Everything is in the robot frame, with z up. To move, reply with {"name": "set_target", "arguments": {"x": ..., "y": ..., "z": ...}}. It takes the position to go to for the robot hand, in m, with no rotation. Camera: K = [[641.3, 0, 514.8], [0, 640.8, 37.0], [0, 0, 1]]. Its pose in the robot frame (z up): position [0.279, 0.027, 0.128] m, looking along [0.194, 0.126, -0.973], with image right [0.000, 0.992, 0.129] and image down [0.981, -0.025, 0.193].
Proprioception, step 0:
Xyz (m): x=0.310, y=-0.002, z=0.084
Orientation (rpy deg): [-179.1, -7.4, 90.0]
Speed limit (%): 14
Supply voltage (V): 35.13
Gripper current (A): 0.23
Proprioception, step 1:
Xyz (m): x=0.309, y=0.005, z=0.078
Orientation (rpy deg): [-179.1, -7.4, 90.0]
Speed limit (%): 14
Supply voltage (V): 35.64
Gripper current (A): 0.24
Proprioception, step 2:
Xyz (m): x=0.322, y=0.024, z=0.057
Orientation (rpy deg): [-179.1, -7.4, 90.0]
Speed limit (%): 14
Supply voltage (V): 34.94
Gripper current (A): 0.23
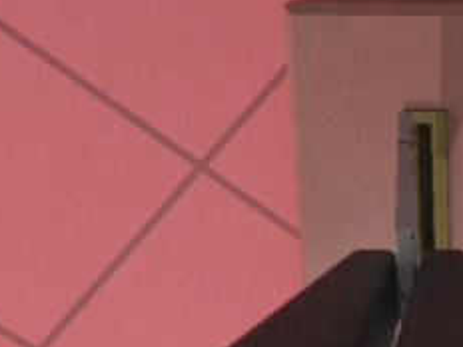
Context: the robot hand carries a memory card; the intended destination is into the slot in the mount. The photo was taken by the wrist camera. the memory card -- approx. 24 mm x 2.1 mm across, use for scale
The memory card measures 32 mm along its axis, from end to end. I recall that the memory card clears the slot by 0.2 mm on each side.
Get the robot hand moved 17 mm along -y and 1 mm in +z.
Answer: {"name": "set_target", "arguments": {"x": 0.322, "y": 0.007, "z": 0.058}}

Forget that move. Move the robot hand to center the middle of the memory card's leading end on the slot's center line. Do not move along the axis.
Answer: {"name": "set_target", "arguments": {"x": 0.329, "y": 0.025, "z": 0.057}}

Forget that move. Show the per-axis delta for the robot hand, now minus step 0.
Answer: x=0.012, y=0.026, z=-0.027
